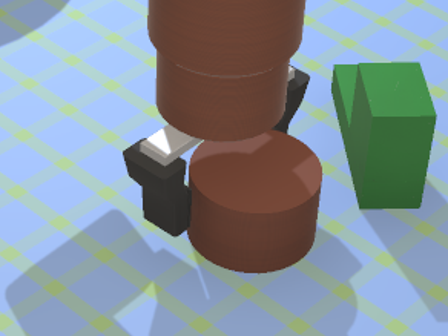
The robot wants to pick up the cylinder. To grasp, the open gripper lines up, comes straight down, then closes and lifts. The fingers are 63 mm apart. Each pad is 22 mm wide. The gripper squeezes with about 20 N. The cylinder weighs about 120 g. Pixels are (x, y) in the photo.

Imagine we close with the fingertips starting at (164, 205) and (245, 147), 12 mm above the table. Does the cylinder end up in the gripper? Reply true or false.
false
